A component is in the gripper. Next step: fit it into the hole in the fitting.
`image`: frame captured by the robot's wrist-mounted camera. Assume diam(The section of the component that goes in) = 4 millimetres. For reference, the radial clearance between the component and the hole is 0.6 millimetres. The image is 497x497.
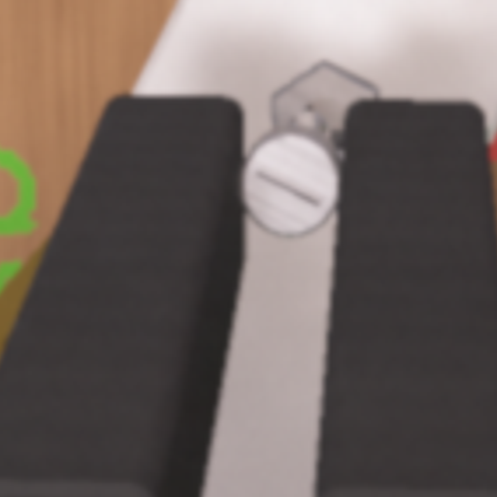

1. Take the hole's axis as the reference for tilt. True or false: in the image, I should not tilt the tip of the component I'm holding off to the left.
True
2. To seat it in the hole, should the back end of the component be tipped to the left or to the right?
left
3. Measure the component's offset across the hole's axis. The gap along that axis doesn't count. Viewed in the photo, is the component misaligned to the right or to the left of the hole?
Left
